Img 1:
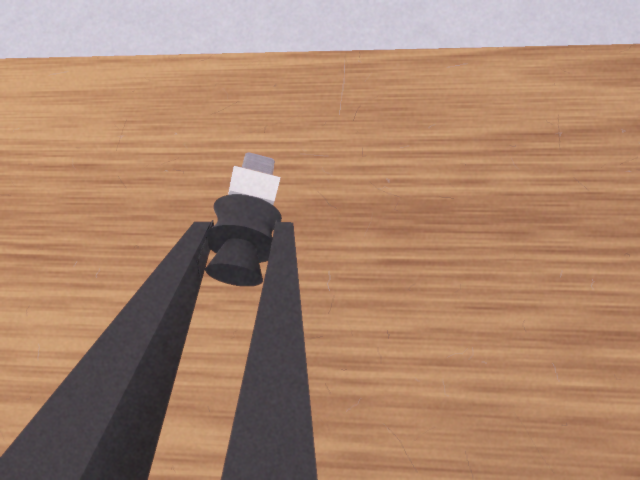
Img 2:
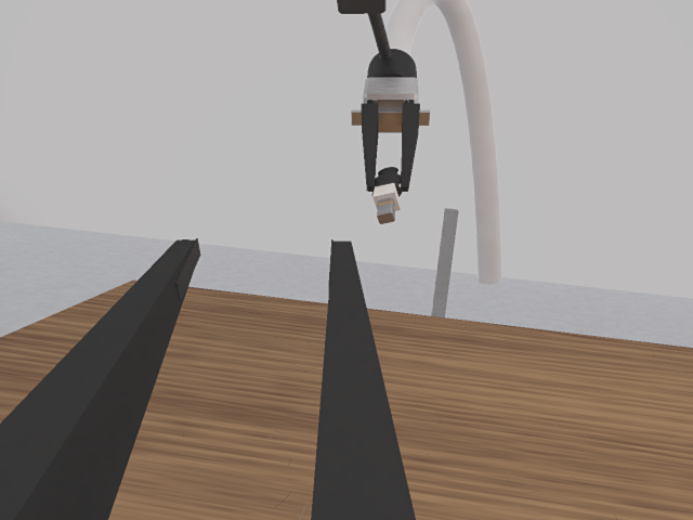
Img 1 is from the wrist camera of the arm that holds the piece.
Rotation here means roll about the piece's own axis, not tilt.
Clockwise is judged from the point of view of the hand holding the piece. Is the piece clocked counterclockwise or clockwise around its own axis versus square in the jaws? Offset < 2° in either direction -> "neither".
Clockwise
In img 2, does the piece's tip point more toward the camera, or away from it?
Toward
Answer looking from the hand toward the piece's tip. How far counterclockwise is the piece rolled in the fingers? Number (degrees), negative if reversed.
-16
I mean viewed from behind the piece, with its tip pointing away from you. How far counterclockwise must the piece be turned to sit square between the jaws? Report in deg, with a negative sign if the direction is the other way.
16
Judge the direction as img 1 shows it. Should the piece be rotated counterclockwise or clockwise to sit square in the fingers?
Counterclockwise
